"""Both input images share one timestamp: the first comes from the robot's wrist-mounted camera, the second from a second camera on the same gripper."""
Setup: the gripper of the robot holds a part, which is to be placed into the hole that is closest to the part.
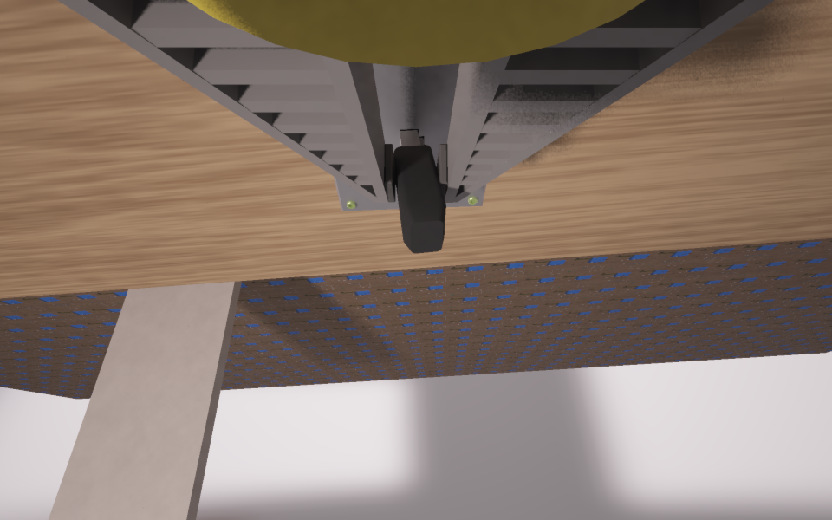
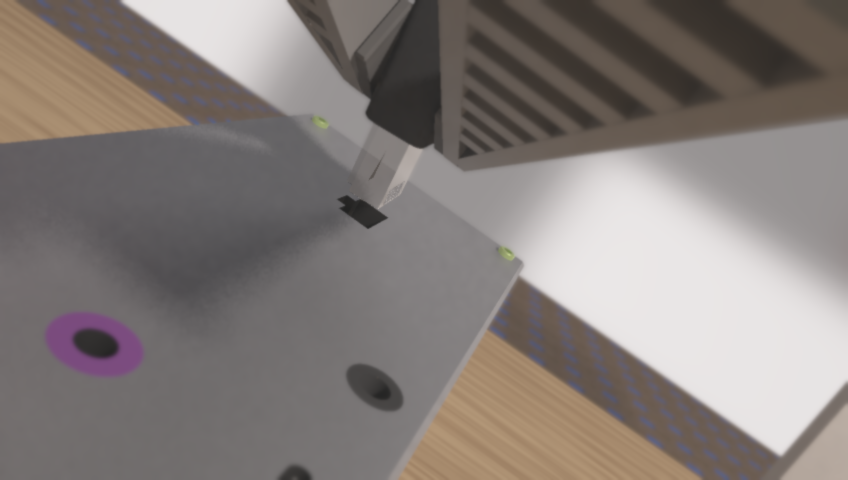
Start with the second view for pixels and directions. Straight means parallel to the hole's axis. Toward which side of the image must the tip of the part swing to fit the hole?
Left
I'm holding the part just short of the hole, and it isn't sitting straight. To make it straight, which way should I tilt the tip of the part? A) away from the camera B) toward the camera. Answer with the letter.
B
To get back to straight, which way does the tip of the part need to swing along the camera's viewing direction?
Toward the camera
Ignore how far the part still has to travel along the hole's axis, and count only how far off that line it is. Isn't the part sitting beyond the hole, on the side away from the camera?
No
